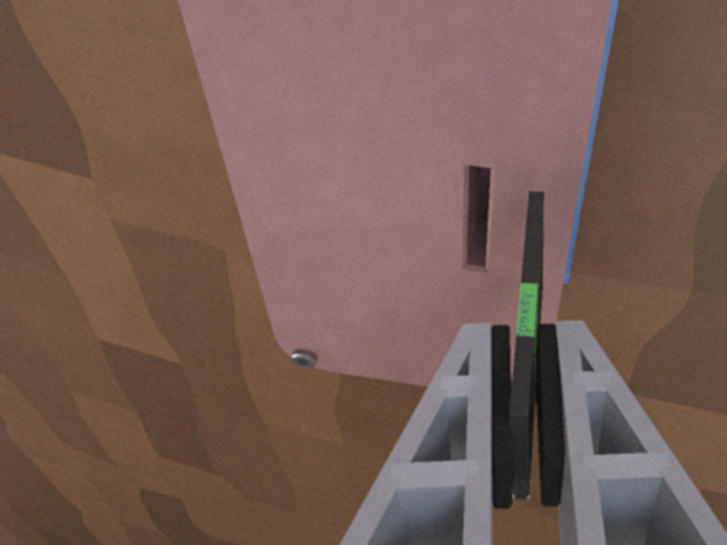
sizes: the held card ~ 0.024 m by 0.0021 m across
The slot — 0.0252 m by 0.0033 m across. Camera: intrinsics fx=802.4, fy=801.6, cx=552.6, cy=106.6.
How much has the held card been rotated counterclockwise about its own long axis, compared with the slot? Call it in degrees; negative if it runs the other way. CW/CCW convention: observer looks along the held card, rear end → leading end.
4

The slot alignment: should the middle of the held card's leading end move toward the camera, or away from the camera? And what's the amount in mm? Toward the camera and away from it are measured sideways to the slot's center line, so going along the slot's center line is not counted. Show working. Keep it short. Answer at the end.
Leading end at (536, 243), slot at (477, 222)
Gap along the axis ≈ 5.8 mm
Pushed straight in, it lands at (541, 213)
Its miss has a component of 21.1 px toward the camera
Scale that way ≈ 4.01 px/mm
Offset = 21.1 / 4.01 = 5.3 mm
Final answer: Away, 5.3 mm

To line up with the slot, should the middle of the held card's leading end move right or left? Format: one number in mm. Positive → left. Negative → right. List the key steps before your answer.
Leading end at (536, 243), slot at (477, 222)
Gap along the axis ≈ 5.8 mm
Pushed straight in, it lands at (541, 213)
Its miss has a component of 61.0 px right
Scale that way ≈ 6.44 px/mm
Offset = 61.0 / 6.44 = 9.5 mm
Final answer: 9.5

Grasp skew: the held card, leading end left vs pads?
No
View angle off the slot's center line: 53°
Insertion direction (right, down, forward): [0.11, -0.68, 0.72]
